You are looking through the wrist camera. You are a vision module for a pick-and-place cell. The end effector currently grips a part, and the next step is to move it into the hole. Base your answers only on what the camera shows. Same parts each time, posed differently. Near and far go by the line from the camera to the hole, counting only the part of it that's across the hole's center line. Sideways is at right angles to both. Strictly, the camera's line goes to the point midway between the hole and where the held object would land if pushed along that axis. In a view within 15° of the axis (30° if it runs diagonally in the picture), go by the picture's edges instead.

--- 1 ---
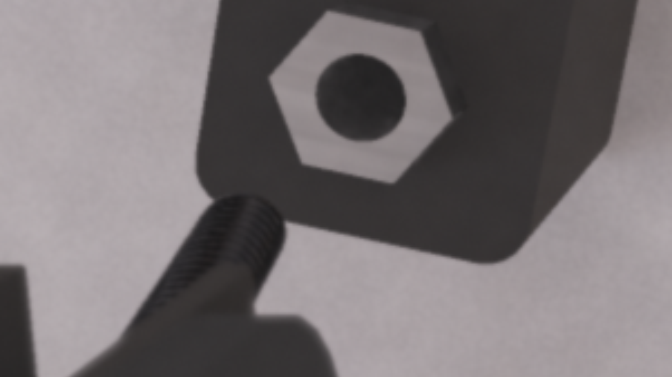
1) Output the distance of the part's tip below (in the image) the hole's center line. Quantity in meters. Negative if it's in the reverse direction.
0.0035
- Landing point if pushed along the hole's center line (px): (367, 139)
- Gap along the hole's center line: 0.0246 m

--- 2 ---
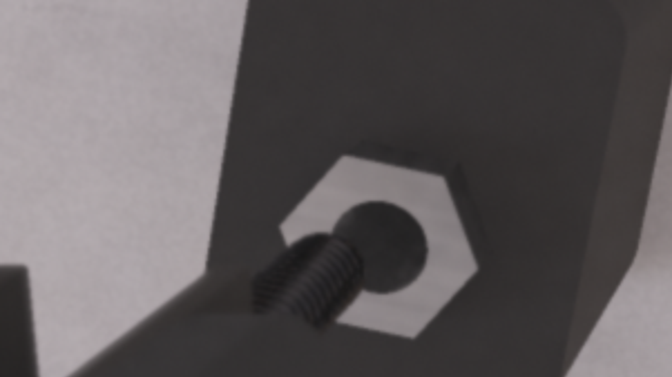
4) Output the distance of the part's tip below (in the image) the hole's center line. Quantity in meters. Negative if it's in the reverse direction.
-0.0022
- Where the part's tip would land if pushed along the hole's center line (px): (381, 219)
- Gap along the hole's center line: 0.0119 m

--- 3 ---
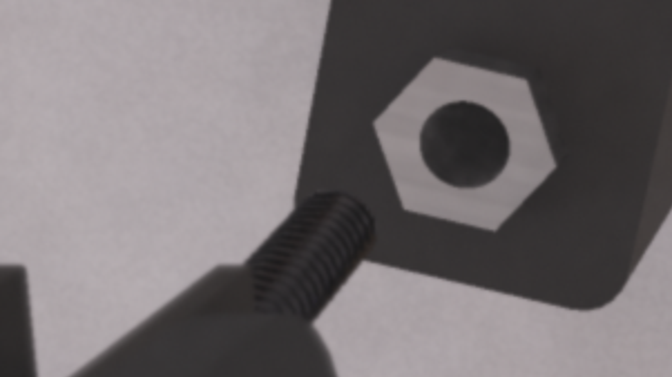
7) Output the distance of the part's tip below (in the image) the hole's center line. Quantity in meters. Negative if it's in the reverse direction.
-0.0004
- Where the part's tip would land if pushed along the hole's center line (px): (439, 140)
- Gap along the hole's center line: 0.0232 m

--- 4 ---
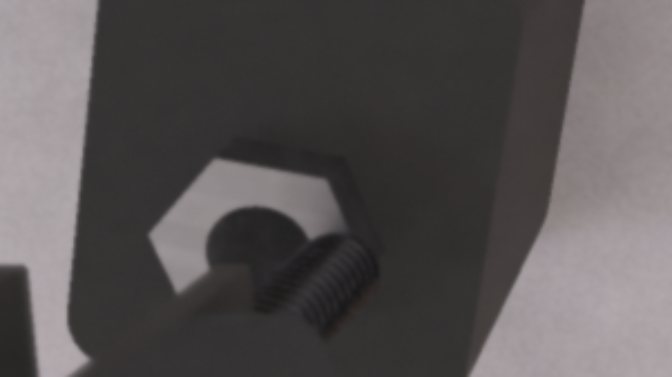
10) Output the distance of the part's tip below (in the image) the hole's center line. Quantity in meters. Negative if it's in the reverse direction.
0.0004
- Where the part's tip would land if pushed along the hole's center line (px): (348, 258)
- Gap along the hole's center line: 0.0021 m

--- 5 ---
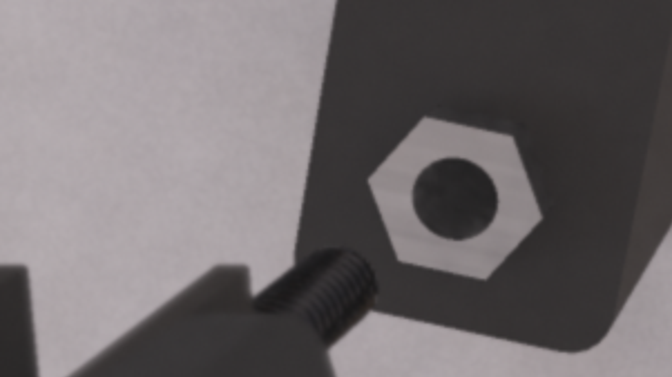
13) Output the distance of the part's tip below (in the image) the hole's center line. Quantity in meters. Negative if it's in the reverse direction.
-0.0027
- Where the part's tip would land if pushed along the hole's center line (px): (463, 168)
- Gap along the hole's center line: 0.0297 m

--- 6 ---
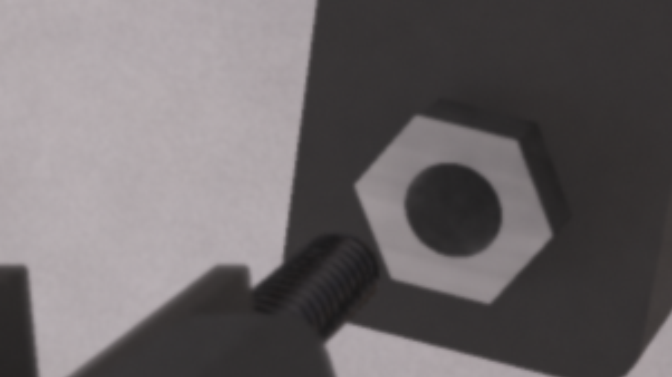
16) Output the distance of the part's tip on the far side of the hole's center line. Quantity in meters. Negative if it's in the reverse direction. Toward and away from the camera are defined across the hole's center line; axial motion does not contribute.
0.0046
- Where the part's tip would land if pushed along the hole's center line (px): (391, 227)
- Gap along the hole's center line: 0.0084 m

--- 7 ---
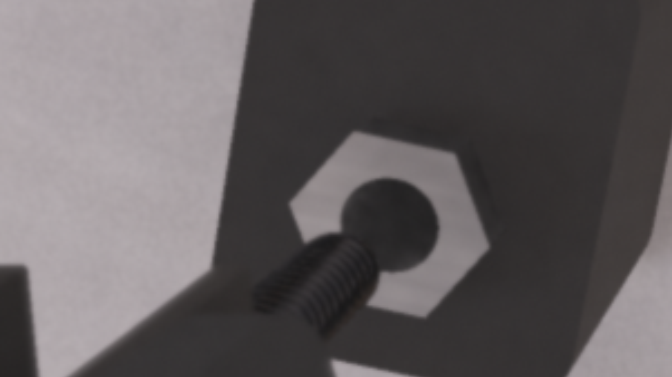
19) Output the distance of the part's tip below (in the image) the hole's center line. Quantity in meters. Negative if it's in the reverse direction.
0.0000
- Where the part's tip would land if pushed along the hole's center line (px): (389, 225)
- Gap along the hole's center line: 0.0103 m

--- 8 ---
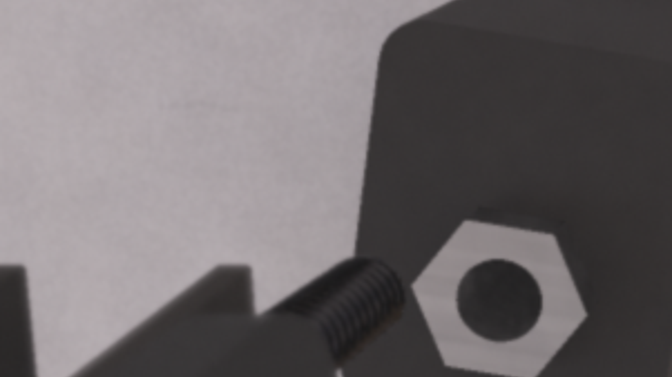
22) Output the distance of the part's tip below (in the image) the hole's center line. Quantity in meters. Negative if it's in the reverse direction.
-0.0097
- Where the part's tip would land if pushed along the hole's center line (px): (483, 191)
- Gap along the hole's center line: 0.0284 m
